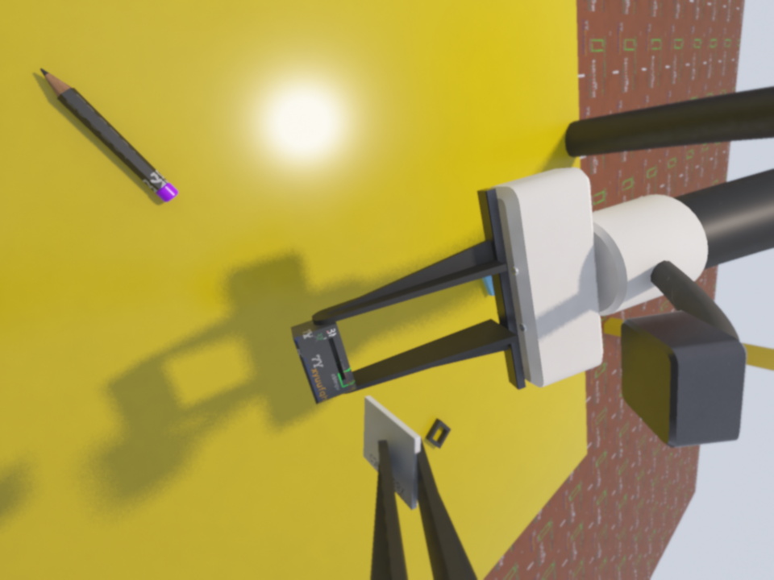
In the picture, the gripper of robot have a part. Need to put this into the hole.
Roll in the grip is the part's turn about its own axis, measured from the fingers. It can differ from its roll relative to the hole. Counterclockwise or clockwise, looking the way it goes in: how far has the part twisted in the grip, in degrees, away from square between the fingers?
clockwise, 5.1 degrees
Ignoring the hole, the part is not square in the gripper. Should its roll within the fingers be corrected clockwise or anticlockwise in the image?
Anticlockwise
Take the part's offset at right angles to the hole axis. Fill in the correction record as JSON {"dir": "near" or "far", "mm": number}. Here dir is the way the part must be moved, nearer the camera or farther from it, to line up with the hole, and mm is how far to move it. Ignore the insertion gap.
{"dir": "near", "mm": 3}
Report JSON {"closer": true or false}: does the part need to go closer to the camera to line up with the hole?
{"closer": true}
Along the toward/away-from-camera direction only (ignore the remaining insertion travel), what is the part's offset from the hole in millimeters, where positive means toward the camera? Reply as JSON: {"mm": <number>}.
{"mm": -3}
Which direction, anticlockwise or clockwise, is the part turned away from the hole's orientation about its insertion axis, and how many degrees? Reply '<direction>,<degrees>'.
clockwise,17.9
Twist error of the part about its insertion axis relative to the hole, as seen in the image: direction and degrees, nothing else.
clockwise 17.9°
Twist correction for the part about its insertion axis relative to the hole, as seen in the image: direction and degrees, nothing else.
counterclockwise 17.9°
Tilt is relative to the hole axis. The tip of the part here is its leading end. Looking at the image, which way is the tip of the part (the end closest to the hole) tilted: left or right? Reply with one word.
left
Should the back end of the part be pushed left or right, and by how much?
Left, 14.4°
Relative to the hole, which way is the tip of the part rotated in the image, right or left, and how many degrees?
Left, 14.4 degrees
